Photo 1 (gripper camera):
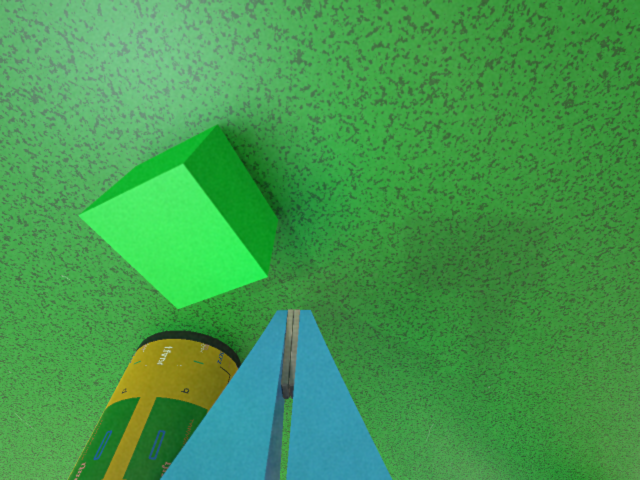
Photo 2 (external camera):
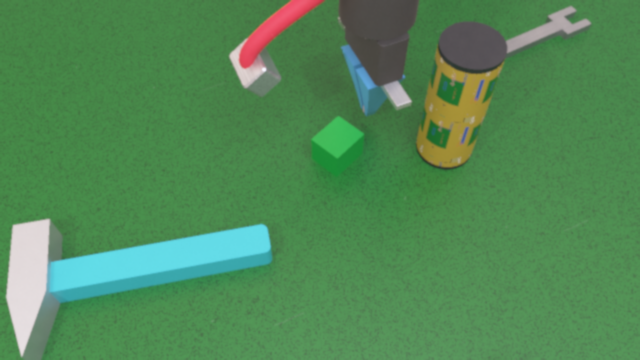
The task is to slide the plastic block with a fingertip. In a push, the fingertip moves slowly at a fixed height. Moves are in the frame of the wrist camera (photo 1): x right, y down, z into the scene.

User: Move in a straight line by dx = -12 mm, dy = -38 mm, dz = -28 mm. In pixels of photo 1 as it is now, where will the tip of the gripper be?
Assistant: (248, 211)

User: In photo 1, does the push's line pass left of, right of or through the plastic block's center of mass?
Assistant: Right of it

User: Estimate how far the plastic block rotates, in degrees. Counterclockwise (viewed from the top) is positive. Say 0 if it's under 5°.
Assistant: 32
